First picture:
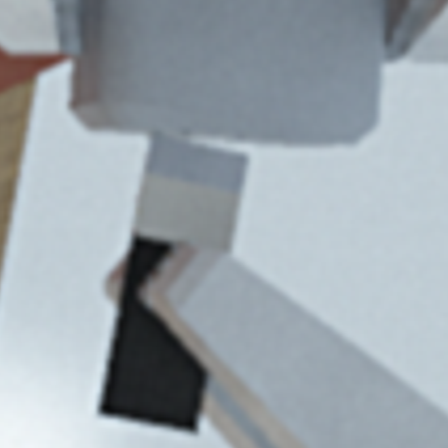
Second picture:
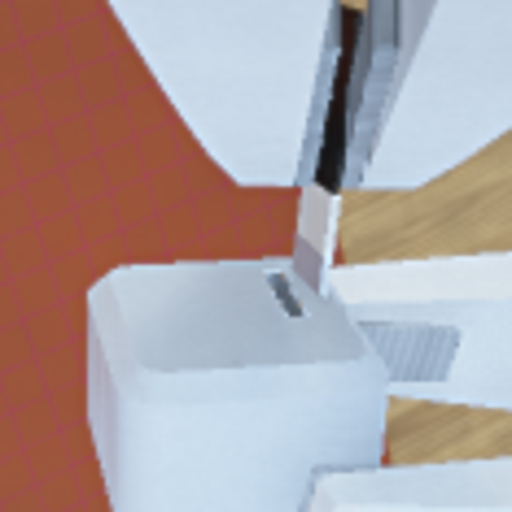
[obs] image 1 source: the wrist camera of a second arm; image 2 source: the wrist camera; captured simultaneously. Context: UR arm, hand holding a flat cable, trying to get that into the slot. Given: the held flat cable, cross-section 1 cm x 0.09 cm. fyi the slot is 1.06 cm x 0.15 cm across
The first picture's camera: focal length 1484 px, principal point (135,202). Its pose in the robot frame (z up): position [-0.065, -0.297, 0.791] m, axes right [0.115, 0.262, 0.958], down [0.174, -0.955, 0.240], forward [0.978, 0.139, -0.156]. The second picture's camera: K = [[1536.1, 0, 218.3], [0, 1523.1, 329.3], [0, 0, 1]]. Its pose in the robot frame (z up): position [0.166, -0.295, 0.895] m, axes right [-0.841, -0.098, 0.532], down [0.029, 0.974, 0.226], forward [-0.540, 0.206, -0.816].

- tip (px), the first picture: (200,143)
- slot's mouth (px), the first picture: (197,135)
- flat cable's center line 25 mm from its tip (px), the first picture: (152,398)
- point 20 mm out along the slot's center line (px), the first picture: (183,336)
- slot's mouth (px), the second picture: (285,292)
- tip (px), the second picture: (308,282)
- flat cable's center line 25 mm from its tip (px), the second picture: (341,32)
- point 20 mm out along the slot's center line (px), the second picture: (296,101)
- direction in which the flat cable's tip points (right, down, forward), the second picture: [-0.11, 0.95, 0.28]
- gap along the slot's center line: 0.9 mm
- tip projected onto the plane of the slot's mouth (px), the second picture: (308,290)
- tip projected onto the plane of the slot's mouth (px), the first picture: (201,134)
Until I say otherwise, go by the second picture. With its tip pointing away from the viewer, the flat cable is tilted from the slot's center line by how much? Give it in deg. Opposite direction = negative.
-9.7
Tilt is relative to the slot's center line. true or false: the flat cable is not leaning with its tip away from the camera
true
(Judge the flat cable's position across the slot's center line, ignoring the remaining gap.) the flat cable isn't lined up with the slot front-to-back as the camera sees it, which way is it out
back, away from the camera
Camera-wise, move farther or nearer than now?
Nearer
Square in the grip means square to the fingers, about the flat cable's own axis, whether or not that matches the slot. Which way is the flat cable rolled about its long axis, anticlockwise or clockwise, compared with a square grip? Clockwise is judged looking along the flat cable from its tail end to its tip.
anticlockwise
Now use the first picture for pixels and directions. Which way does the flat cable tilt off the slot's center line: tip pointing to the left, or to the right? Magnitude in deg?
right, 6.6°
